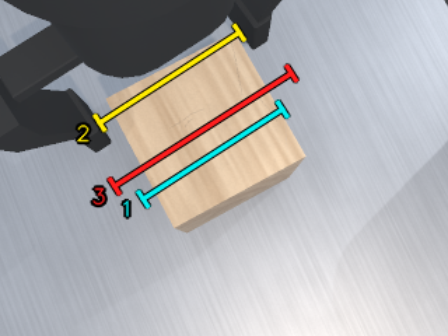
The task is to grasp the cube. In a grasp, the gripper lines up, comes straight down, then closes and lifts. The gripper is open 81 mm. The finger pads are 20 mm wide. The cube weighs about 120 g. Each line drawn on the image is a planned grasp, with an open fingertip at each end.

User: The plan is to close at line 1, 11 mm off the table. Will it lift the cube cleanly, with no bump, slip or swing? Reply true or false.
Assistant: true
